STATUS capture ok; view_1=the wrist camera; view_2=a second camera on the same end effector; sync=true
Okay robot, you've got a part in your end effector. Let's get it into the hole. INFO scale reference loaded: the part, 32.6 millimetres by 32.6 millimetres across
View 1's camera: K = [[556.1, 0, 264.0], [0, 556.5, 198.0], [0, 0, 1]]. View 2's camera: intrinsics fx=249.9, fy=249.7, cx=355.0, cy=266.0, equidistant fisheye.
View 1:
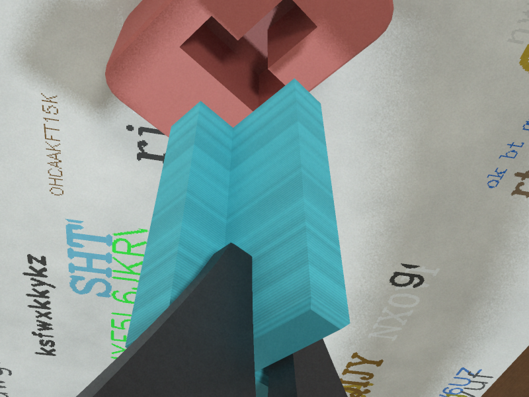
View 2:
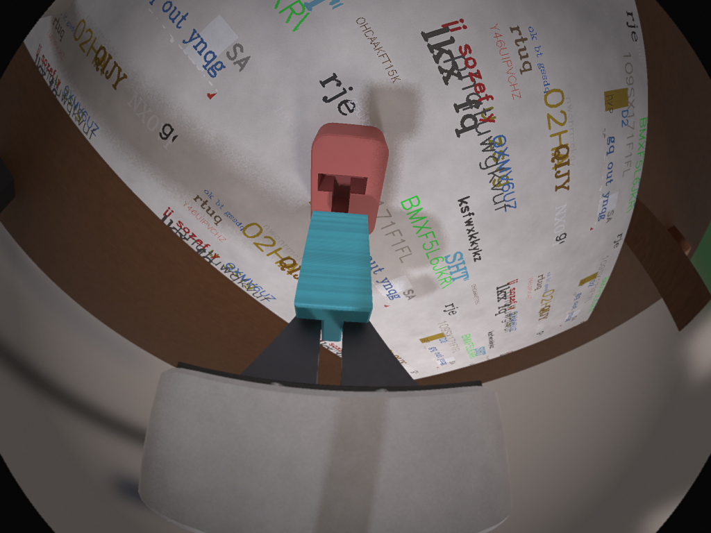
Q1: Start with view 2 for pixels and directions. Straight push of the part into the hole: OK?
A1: Yes. It's lined up and straight, so guide it straight in.
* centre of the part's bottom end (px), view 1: (260, 125)
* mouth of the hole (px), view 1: (259, 49)
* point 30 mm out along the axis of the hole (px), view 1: (259, 100)
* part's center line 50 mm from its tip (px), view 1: (258, 274)
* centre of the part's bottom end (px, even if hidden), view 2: (338, 232)
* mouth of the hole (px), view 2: (341, 196)
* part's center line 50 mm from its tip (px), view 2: (333, 296)
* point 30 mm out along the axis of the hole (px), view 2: (339, 218)
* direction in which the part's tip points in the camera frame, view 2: [0.00, -0.73, 0.68]
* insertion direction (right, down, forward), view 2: [0.00, -0.73, 0.68]
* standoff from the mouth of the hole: 43 mm
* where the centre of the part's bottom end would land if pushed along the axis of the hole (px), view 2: (341, 197)
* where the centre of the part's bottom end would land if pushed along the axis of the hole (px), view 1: (260, 46)
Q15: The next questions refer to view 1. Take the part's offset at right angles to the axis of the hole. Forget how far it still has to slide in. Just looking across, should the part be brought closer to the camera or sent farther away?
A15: farther away
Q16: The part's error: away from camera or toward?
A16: Toward the camera.
